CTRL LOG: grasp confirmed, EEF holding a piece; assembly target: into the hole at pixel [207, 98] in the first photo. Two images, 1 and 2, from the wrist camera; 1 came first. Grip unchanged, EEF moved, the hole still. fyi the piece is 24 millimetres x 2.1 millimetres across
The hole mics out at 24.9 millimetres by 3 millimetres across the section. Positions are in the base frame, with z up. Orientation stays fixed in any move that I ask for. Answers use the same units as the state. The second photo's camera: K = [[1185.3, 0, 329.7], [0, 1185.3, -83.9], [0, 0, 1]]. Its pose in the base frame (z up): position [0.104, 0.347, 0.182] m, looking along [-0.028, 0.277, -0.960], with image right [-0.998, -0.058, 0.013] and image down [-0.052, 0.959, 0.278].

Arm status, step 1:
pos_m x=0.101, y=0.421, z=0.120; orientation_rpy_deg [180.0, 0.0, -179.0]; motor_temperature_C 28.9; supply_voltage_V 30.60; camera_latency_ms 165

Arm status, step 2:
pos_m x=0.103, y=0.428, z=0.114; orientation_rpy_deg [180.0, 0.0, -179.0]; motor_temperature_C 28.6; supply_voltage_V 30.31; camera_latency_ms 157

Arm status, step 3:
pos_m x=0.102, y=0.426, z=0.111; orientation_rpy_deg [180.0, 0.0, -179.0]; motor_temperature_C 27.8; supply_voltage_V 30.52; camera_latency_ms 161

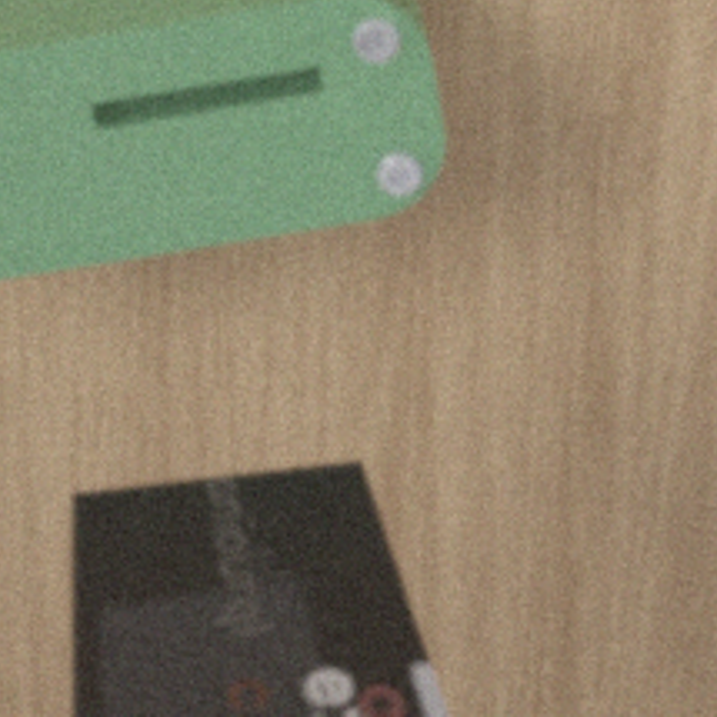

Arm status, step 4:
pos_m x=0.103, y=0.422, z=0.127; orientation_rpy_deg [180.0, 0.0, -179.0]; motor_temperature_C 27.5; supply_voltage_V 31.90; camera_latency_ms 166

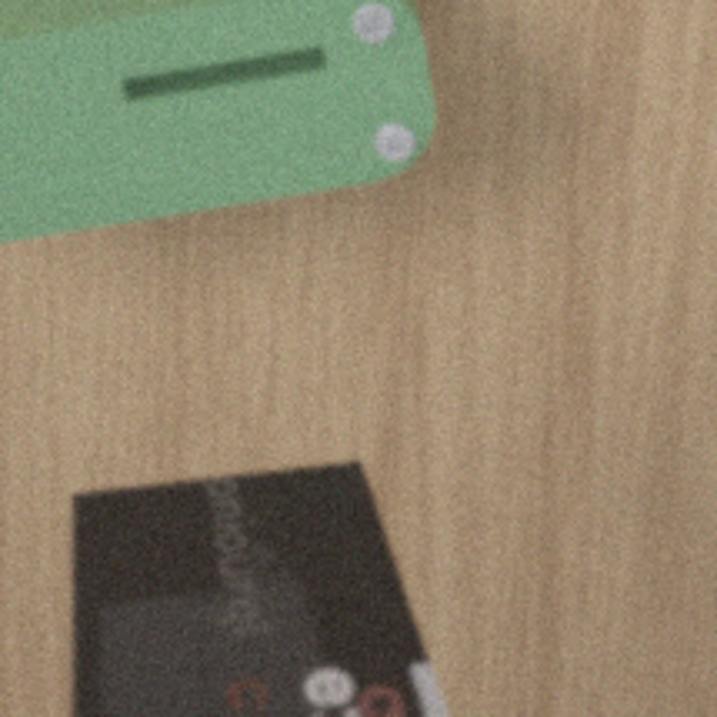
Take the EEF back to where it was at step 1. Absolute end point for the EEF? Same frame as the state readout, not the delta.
x=0.101, y=0.421, z=0.120
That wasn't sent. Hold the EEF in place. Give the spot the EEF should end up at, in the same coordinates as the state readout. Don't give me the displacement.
x=0.103, y=0.422, z=0.127
